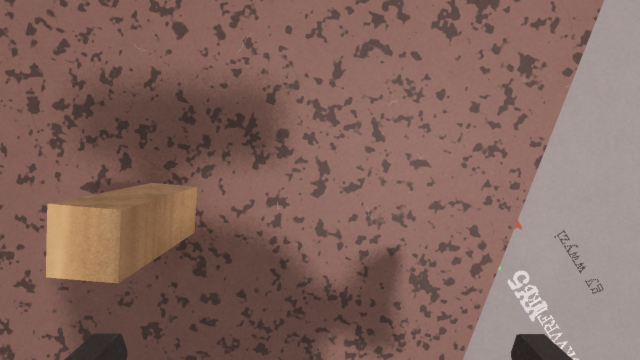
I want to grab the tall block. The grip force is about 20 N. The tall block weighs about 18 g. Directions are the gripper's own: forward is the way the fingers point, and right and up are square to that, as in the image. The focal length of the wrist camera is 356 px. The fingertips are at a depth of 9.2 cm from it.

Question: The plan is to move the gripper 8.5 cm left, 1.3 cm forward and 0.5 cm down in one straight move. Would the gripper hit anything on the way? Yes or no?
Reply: No

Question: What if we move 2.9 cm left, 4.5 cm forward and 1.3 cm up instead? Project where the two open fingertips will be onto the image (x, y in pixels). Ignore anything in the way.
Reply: (97, 212) and (378, 212)

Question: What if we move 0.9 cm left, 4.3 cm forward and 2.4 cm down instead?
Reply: (169, 295) and (423, 296)

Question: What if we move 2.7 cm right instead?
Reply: (228, 343) and (617, 343)

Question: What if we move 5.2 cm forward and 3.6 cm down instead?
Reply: (203, 302) and (435, 302)
